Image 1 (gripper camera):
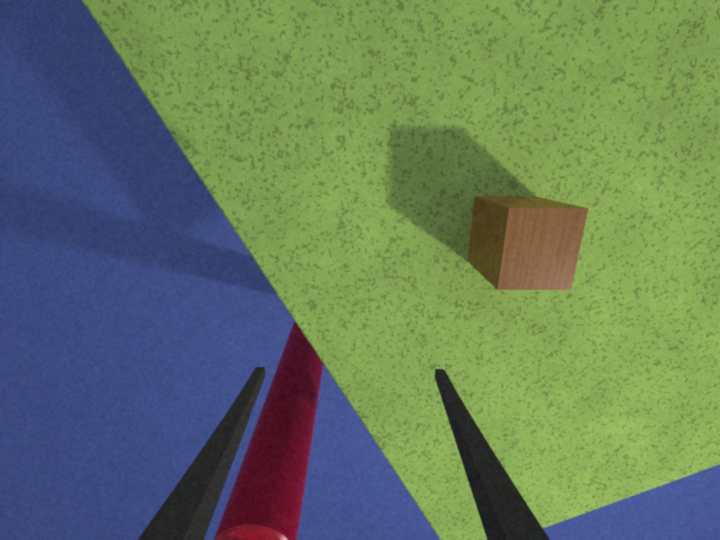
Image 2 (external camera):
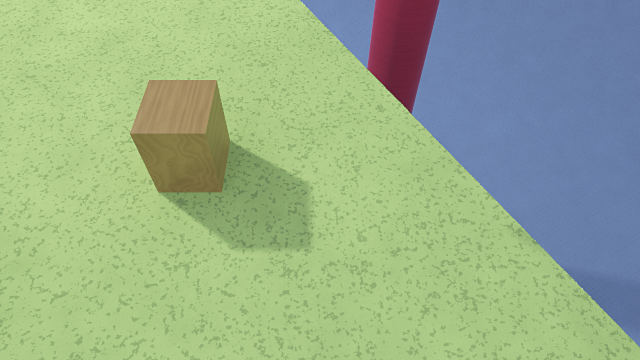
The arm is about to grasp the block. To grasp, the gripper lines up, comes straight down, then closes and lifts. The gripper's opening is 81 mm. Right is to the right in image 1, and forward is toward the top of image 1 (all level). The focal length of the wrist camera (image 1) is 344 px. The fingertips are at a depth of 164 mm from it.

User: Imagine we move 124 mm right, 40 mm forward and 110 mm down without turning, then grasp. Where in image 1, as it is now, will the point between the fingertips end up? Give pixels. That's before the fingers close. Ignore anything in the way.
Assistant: [518, 236]

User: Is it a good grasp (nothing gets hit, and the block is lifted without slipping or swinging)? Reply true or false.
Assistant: true
